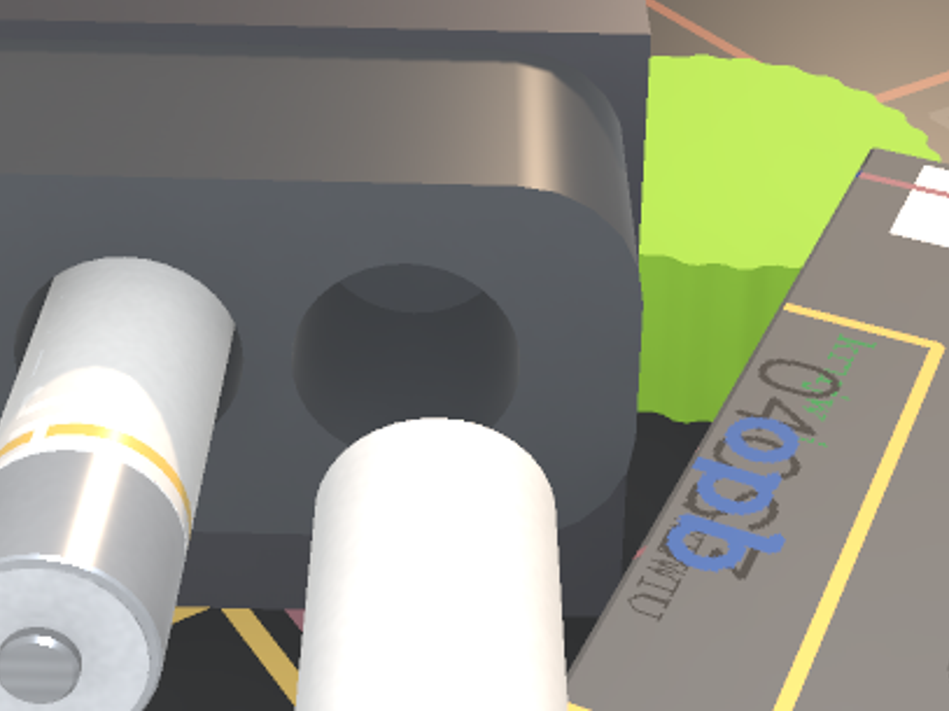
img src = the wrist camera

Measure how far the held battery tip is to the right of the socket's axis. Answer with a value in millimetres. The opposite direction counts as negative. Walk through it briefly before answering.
Tip at (435, 512), socket at (405, 363)
Gap along the axis ≈ 27.4 mm
Pushed straight in, it lands at (445, 263)
Its miss has a component of 33.9 px to the right
Scale that way ≈ 13.72 px/mm
Offset = 33.9 / 13.72 = 2.5 mm
=> +2.5

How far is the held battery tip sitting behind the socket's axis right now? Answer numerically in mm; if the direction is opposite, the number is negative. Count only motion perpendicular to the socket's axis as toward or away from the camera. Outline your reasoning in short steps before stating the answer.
Tip at (435, 512), socket at (405, 363)
Gap along the axis ≈ 27.4 mm
Pushed straight in, it lands at (445, 263)
Its miss has a component of 101.9 px toward the viewer
Scale that way ≈ 11.82 px/mm
Offset = 101.9 / 11.82 = 8.6 mm
=> -8.6

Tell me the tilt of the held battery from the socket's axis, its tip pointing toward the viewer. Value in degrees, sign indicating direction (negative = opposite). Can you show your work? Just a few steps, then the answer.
Tip at (435, 512)
10 mm back along its center line: (433, 638)
If it were straight, that would be at (430, 632)
The difference has a component of 5.8 px away from the viewer
At about 14.8 px/mm, that's 5.8 / 14.8 = 0.4 mm
Its tail end leans asin(0.4 / 10) = 2° that way, so its tip points toward the viewer
=> +2
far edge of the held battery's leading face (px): (429, 606)
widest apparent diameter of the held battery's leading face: 240 px
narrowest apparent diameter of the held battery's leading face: 191 px
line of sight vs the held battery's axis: 41°
